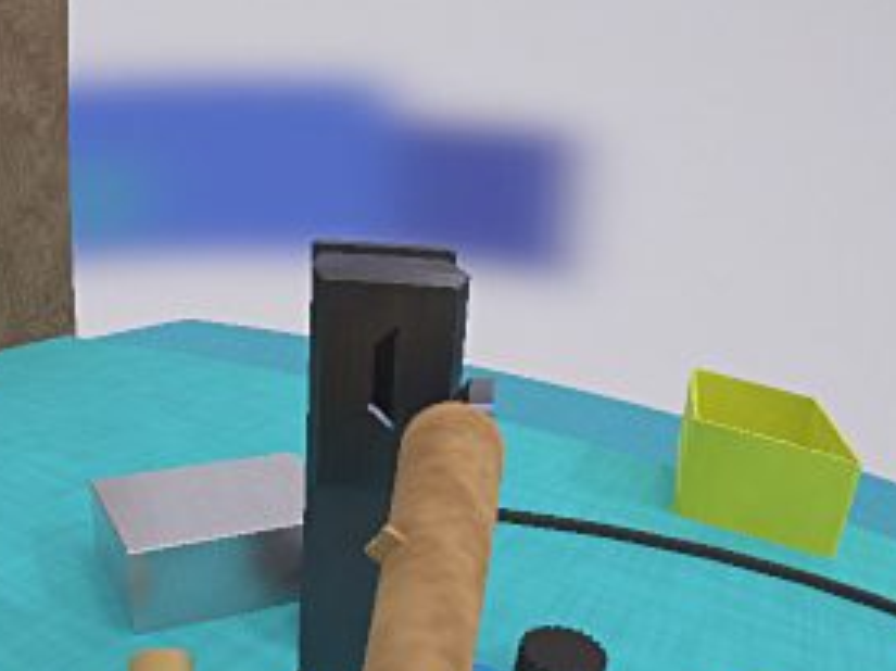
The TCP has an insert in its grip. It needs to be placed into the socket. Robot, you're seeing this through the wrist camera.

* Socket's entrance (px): (383, 377)
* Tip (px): (458, 403)
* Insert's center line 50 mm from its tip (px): (426, 620)
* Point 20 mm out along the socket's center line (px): (388, 413)
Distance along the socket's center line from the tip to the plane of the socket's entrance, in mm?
Can't tell exactly from nearly end-on: about 0 to 12 mm. A side view would help.
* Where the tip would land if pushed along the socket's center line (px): (455, 396)
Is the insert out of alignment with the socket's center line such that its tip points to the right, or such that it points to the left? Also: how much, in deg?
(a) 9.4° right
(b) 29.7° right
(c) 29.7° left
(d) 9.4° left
a
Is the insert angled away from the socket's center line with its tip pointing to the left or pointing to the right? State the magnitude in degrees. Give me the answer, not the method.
Right, 9.4°
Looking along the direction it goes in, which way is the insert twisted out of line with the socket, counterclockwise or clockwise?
It's twisted 32.8° clockwise out of line.
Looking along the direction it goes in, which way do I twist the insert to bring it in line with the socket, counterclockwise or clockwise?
Twist it 32.8° counterclockwise.
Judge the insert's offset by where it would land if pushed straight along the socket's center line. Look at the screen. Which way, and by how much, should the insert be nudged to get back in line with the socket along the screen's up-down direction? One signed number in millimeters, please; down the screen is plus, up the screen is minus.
-2.4 mm
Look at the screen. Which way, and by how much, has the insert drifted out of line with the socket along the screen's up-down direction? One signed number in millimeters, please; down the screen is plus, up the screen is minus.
+2.4 mm
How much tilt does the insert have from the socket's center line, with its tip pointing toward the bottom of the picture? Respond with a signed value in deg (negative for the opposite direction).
-8.8
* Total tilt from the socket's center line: 12.9°
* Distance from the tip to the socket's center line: 11.6 mm
